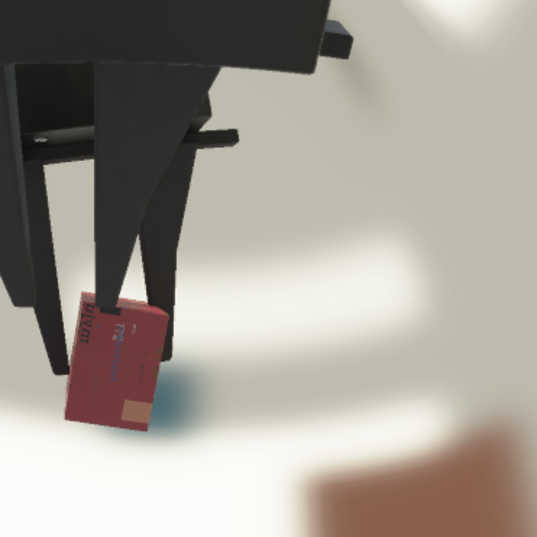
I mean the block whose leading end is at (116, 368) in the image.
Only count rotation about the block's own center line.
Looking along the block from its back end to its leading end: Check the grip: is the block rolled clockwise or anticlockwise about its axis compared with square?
Anticlockwise
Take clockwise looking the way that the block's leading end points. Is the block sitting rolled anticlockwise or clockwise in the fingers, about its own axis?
Anticlockwise
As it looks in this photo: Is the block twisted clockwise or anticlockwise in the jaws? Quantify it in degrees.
Clockwise, 17°
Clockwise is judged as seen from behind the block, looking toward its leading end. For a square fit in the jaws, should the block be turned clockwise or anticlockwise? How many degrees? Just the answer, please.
Clockwise, 17°
